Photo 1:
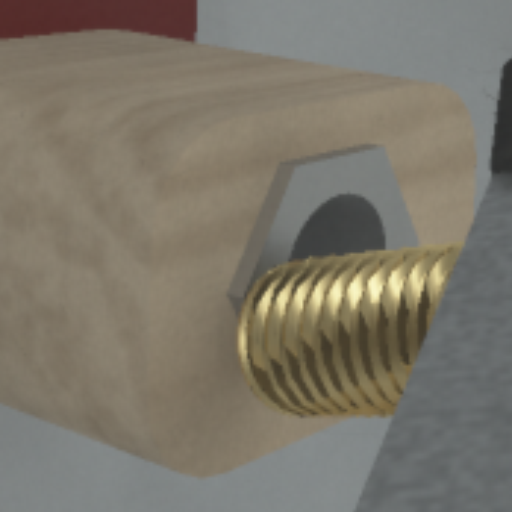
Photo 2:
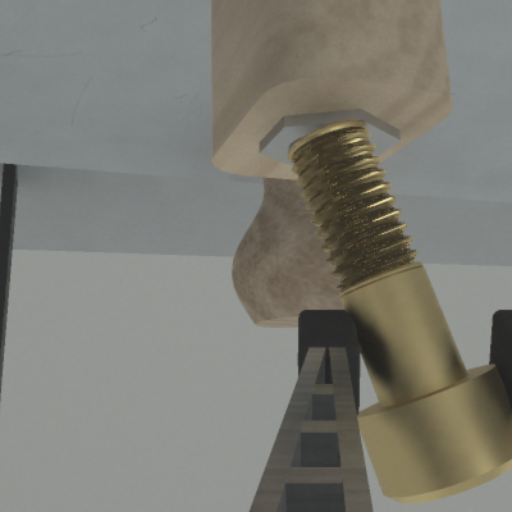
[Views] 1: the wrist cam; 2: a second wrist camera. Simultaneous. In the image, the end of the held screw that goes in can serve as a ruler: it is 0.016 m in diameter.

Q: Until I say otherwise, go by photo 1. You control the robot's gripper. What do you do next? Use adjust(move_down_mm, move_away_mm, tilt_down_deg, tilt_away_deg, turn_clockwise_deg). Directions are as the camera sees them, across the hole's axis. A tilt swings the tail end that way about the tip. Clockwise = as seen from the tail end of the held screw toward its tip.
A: adjust(-8.1, 6.4, 13, 11, 0)
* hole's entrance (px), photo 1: (337, 268)
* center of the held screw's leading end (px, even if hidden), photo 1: (294, 338)
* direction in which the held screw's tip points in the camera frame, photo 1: [-0.76, 0.16, 0.62]
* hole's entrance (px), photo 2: (329, 147)
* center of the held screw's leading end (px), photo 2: (326, 139)
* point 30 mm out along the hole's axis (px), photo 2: (338, 297)
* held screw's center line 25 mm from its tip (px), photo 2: (376, 266)
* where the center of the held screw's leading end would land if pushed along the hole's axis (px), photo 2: (325, 127)
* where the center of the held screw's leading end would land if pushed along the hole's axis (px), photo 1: (277, 333)
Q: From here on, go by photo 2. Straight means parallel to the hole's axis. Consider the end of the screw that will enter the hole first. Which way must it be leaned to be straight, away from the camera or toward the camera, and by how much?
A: Away from the camera, 3°
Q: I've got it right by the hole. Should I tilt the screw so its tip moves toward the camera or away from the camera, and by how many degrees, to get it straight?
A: Tip away from the camera, 3°
